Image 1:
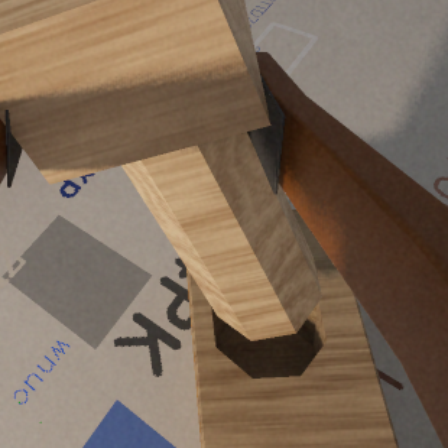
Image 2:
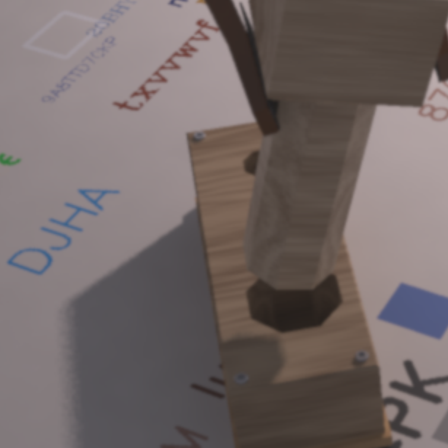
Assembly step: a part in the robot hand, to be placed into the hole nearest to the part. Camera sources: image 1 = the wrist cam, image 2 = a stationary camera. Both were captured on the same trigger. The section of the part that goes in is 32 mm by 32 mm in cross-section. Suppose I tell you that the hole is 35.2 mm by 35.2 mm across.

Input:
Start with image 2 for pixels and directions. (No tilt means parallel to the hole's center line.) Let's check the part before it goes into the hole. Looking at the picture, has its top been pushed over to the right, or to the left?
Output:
Right
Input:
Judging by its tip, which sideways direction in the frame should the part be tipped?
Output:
Right
